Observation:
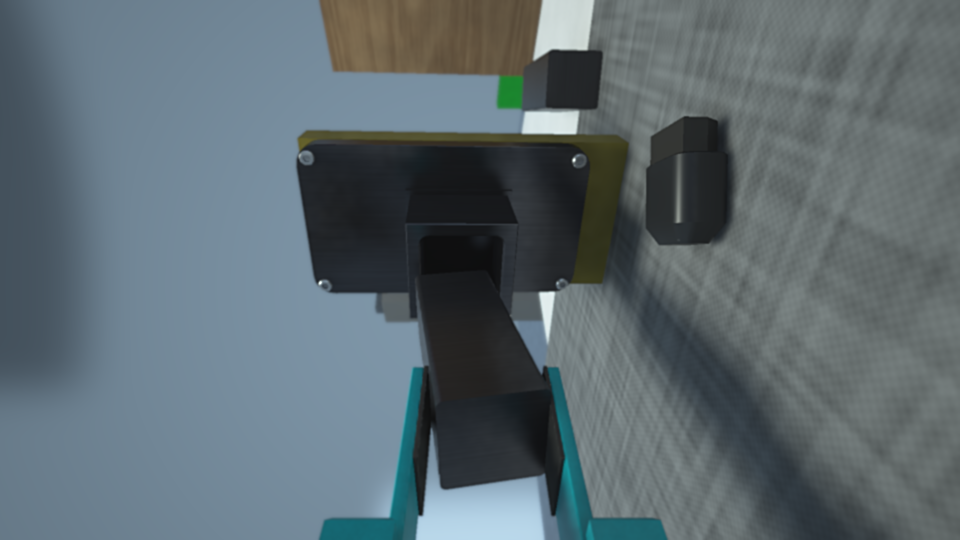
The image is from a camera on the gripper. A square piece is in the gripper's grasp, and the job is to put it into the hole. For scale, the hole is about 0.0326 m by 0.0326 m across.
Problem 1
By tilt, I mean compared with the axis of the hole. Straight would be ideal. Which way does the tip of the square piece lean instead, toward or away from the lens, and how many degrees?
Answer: Away from the lens, 5°
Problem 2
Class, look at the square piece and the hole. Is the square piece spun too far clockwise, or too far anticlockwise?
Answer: anticlockwise
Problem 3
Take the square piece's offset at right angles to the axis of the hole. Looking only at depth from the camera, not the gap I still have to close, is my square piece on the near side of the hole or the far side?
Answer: It's on the far side.
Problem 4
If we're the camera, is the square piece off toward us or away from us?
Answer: away from us
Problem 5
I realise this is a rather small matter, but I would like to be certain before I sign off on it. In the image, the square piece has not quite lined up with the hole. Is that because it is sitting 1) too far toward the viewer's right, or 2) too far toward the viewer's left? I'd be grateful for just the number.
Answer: 2
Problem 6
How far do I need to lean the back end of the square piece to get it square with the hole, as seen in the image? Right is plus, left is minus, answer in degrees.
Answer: -7°
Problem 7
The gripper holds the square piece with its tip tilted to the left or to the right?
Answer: The tip is tilted to the left.
